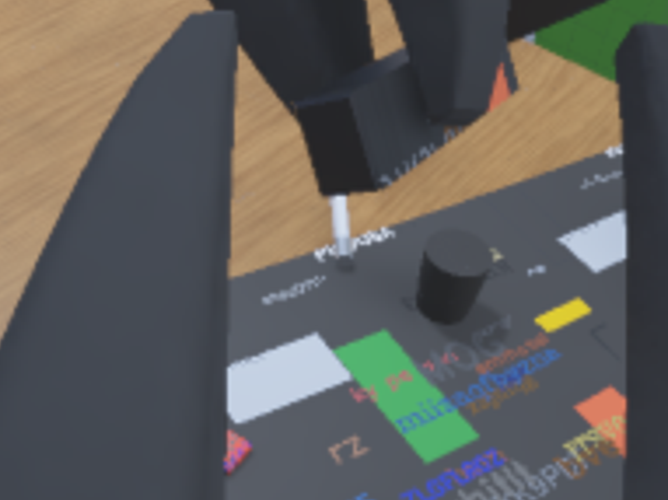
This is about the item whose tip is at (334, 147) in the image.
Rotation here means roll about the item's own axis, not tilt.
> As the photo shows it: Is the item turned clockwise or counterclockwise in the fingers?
clockwise
